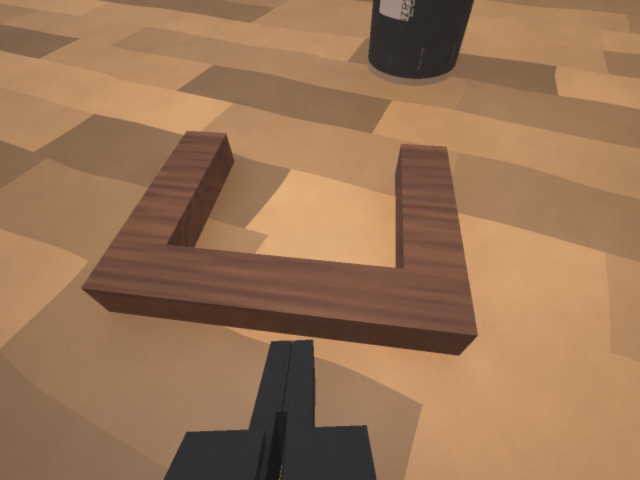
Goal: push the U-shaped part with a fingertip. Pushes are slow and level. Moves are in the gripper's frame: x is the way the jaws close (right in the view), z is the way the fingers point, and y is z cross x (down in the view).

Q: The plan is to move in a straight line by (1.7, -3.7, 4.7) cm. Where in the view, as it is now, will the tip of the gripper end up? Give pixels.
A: (335, 218)

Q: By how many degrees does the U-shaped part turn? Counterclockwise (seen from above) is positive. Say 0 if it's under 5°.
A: 24

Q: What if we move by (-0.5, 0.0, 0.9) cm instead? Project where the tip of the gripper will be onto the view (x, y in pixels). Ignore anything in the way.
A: (279, 347)

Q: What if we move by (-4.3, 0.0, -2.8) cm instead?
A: (97, 442)

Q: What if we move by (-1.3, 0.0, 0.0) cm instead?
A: (253, 363)

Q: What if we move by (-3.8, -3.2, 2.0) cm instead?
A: (184, 253)

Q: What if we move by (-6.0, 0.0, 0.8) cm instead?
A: (120, 353)
